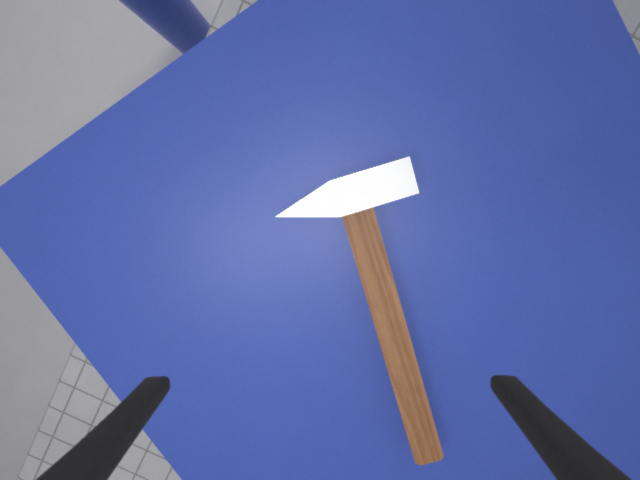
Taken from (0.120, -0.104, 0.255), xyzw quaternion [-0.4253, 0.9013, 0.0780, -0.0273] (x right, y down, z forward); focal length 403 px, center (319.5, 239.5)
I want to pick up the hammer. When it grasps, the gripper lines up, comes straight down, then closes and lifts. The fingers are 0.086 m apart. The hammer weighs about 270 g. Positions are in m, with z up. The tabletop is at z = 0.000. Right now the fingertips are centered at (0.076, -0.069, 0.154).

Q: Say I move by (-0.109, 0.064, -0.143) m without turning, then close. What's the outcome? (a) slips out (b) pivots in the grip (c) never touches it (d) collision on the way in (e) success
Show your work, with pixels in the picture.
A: Open fingertips: (293, 447) and (422, 447)
Their height above the table: 0.012 m
Way in: a finger hits the hammer at (431, 453).
Answer: d

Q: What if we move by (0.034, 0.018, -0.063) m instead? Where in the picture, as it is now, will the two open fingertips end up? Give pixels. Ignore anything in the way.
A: (141, 272) and (346, 270)

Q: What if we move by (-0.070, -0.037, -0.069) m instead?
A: (395, 369) and (589, 369)

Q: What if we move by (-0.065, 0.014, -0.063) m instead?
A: (299, 433) and (493, 433)

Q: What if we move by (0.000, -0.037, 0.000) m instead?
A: (272, 301) and (608, 298)

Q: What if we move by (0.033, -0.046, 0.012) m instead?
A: (198, 177) and (599, 172)

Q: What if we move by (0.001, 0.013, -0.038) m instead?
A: (183, 349) and (419, 348)
